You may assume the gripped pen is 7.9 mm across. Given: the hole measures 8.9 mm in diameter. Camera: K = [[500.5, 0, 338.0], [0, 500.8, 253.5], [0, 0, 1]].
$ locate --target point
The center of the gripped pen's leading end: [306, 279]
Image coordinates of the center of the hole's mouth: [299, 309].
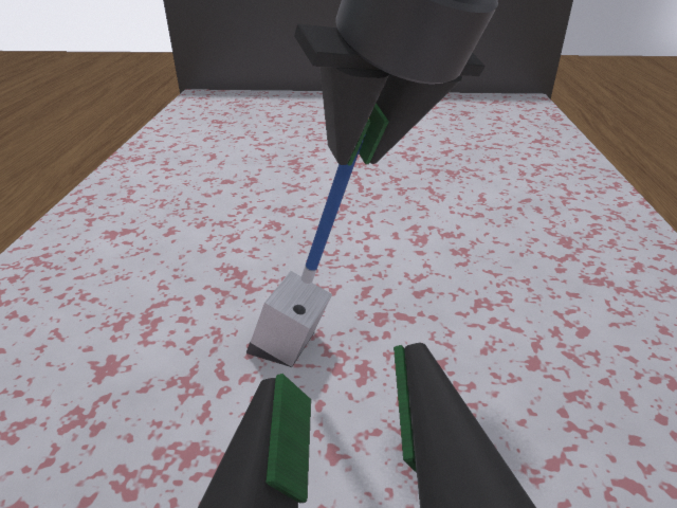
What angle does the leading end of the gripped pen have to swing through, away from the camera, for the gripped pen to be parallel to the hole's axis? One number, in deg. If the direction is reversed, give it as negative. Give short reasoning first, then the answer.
If it were straight, the gripped pen would be seen about 47° from end-on
It's seen about 44° from end-on
Its tail end leans 47 - 44 = 3° towards the camera, so its leading end points away from the camera
=> -3
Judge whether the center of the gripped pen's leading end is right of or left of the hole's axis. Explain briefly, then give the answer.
Leading end at [306, 279], hole at [299, 309]
Gap along the axis ≈ 30.0 mm
Pushed straight in, it lands at [294, 309]
Its miss has a component of 4.8 px left
Scale that way ≈ 1.48 px/mm
Offset = 4.8 / 1.48 = 3.2 mm
=> left
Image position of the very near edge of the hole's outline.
[297, 313]
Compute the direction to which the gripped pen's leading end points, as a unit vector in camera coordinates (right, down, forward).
[-0.27, 0.70, 0.67]
